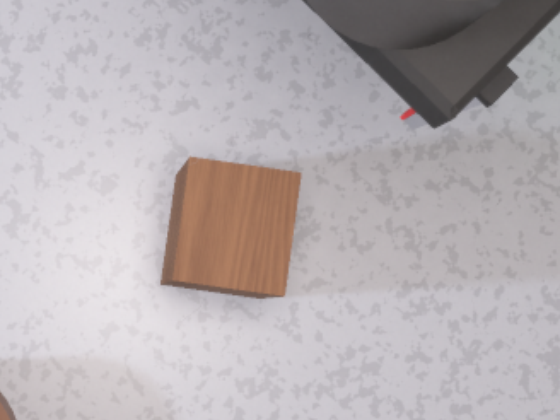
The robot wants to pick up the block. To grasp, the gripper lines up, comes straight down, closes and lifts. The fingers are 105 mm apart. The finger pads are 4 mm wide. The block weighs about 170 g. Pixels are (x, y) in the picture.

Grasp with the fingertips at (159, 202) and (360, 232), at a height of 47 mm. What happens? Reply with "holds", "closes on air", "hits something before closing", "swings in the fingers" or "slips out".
holds
